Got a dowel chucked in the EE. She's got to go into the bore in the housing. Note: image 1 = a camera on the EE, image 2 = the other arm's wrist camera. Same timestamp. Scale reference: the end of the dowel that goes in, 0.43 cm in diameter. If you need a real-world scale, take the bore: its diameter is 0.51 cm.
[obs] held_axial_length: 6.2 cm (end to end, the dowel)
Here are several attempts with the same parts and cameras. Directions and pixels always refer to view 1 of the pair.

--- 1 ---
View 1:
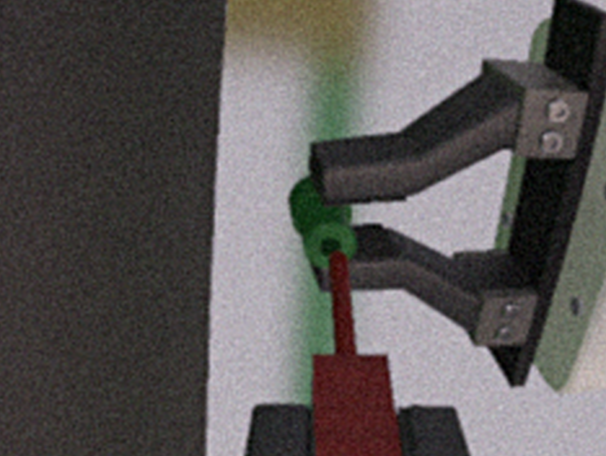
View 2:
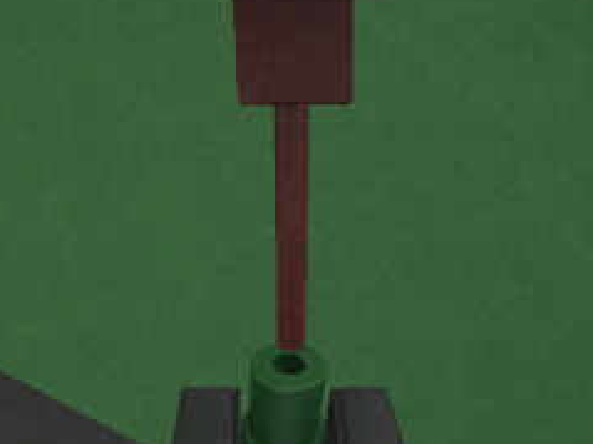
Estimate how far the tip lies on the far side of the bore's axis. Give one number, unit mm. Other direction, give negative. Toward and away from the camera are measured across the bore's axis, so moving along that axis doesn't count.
0
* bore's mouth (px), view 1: [330, 247]
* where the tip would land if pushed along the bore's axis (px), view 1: [334, 247]
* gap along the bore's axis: 5 mm

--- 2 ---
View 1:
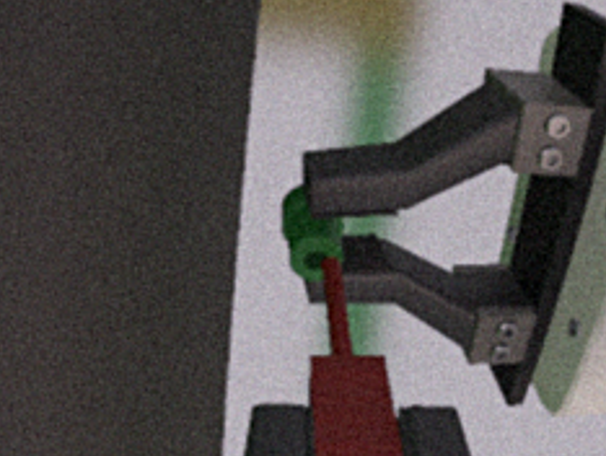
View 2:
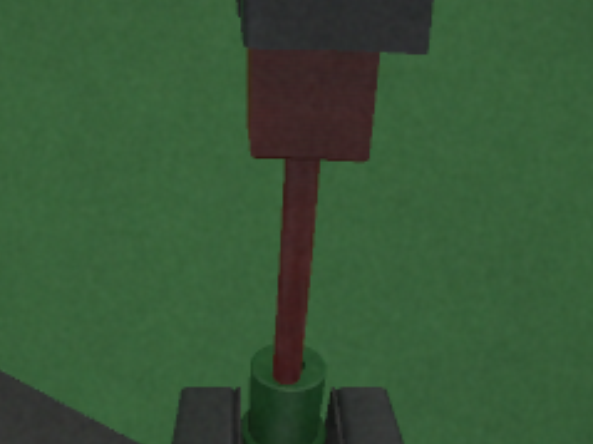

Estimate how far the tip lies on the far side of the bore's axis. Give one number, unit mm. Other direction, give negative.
1
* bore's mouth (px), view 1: [315, 260]
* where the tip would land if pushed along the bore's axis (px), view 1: [330, 263]
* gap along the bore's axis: 0 mm

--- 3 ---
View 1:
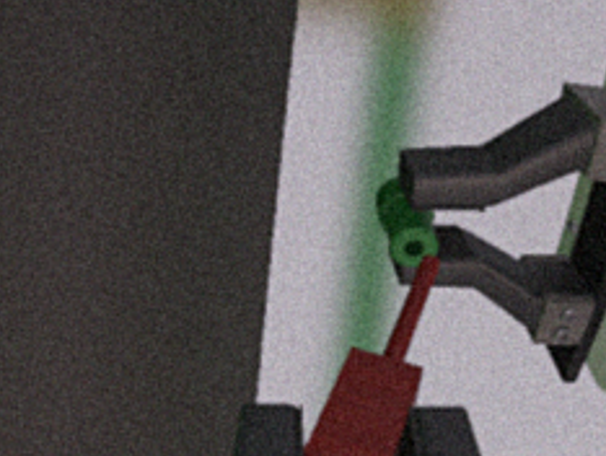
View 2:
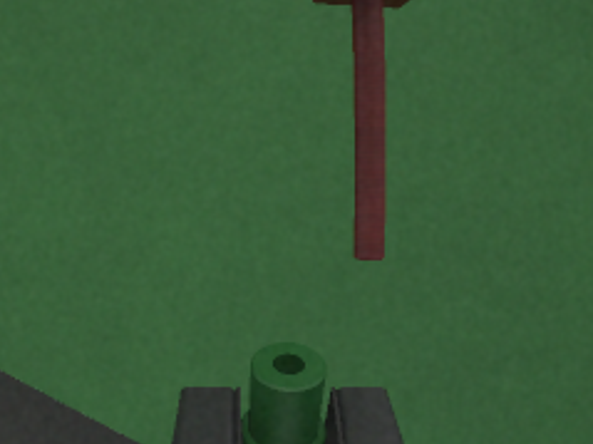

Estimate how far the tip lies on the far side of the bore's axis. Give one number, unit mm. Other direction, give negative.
-10
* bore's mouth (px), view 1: [414, 248]
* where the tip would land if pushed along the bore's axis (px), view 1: [418, 214]
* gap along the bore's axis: 19 mm
